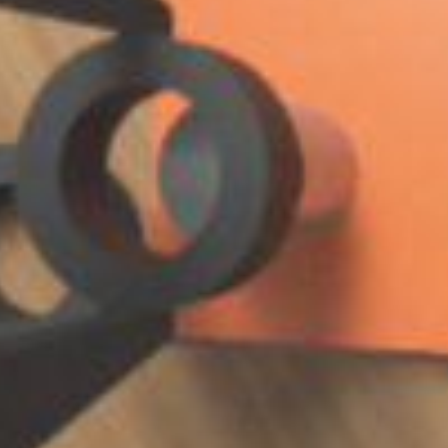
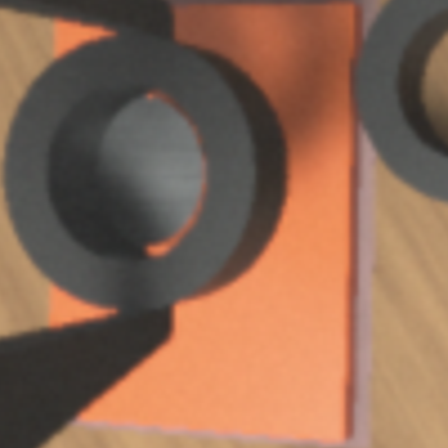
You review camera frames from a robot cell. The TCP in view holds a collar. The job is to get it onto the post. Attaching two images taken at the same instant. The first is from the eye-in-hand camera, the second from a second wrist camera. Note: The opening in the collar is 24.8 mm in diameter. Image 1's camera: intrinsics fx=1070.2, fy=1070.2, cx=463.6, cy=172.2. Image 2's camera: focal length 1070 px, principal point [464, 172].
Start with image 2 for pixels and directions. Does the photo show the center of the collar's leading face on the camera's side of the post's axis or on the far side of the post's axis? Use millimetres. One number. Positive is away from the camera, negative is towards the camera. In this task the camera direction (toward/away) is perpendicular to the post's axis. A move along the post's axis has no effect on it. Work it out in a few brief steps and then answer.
Image 2: leading end at [169, 172], post at [131, 172]
Image 1: leading end at [181, 172], post at [229, 173]
Let g be the gap along the axis, d the offset away from image 2's camera, and s the offset downward in image 2
s ≈ 0.0 mm
In image 2 it looks -5.5 mm out along the axis: 0.51 g + 0.86 d = -5.5
In image 1 it looks 7.0 mm out along the axis: 0.44 g - 0.9 d = 7.0
Solving: g = 1.3 mm, d = -7.2 mm
Answer: -7.2
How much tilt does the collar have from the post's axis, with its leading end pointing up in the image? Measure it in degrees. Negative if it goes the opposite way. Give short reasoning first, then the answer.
Leading end at [169, 172]
10 mm back along its center line: [133, 172]
If it were straight, that would be at [133, 172]
The difference has a component of 0.0 px up in the image
At about 7.1 px/mm, that's 0.0 / 7.1 = 0.0 mm
Its rear end leans asin(0.0 / 10) = 0° that way
Answer: 0
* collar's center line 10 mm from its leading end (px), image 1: [146, 172]
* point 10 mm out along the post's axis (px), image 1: [197, 173]
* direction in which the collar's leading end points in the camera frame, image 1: [0.23, 0.00, 0.97]
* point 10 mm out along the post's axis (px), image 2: [93, 172]
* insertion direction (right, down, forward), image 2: [0.23, 0.00, 0.97]
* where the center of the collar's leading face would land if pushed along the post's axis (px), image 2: [173, 172]
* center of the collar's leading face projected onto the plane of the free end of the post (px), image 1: [185, 172]
